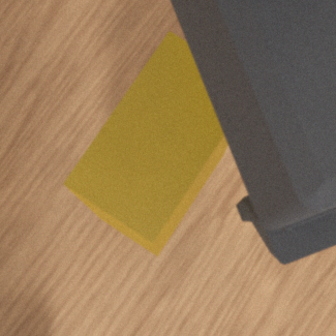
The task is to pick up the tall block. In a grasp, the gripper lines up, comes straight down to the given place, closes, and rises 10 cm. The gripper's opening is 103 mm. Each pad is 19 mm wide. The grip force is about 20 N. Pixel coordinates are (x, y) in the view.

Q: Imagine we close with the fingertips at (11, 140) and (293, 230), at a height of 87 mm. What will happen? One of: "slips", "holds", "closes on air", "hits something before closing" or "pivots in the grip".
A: holds
